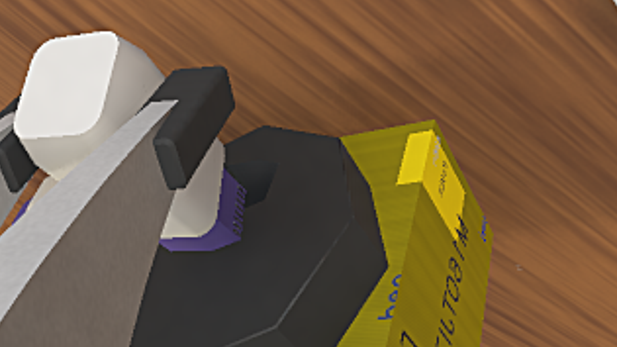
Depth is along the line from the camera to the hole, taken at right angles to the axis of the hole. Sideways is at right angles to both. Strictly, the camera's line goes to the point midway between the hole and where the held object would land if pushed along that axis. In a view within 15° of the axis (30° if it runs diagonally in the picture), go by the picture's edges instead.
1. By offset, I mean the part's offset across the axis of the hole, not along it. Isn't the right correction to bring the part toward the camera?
No

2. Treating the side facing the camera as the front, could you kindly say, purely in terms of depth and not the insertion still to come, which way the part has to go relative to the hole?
Toward the back

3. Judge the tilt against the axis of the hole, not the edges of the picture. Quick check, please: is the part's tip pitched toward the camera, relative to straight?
No

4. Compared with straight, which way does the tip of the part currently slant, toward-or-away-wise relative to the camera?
Away from the camera

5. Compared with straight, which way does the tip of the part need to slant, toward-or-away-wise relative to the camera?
Toward the camera

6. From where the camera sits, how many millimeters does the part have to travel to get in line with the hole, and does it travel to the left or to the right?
8.9 mm, to the right
